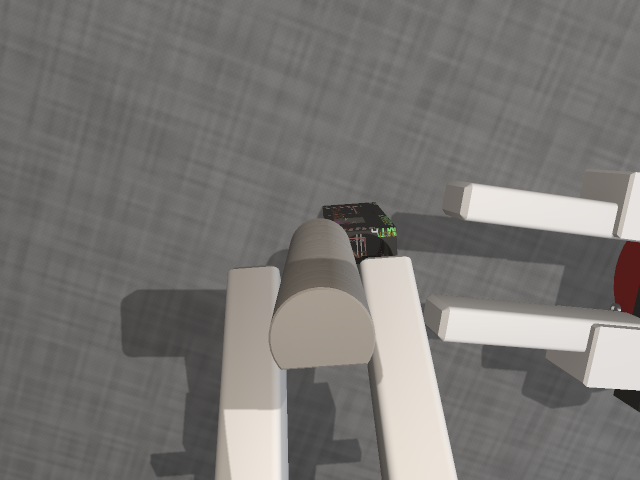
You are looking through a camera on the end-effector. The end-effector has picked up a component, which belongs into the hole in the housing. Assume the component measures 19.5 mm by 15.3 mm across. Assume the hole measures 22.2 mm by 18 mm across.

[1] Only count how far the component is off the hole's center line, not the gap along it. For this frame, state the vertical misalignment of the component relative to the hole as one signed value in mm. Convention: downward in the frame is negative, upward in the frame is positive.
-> +10 mm
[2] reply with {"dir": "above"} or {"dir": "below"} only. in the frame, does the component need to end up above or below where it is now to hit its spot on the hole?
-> {"dir": "below"}
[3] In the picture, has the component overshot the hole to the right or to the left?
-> It has overshot to the left.
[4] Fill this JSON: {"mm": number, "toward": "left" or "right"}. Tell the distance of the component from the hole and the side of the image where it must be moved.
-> {"mm": 16, "toward": "right"}
